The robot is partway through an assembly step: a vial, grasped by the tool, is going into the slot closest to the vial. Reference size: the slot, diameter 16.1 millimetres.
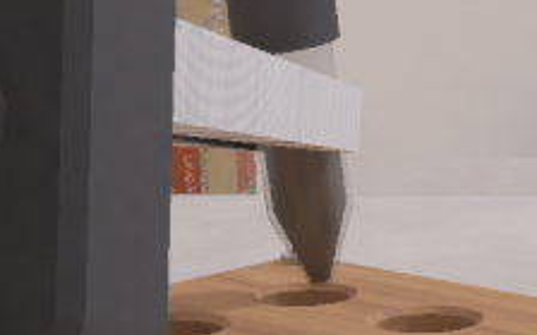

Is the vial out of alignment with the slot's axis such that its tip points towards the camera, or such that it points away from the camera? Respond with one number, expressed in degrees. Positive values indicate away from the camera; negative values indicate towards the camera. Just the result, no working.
4
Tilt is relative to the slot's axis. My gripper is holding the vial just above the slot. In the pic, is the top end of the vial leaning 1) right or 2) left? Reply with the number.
2
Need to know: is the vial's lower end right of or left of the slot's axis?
Right
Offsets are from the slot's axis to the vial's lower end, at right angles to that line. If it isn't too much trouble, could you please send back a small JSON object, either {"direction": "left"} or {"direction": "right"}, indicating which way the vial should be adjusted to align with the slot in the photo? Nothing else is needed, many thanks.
{"direction": "left"}
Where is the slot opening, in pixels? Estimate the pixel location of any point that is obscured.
(303, 293)
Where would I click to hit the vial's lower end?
(321, 285)
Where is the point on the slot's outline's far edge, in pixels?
(302, 283)
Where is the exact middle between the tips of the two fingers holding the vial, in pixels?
(302, 122)
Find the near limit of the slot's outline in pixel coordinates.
(303, 304)
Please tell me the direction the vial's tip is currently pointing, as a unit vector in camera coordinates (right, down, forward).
[0.16, 0.94, 0.31]
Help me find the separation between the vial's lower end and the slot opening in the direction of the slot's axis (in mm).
1.4
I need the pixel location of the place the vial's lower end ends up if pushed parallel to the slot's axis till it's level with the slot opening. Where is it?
(321, 293)
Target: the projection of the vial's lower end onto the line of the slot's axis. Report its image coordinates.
(302, 285)
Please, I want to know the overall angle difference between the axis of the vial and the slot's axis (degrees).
7
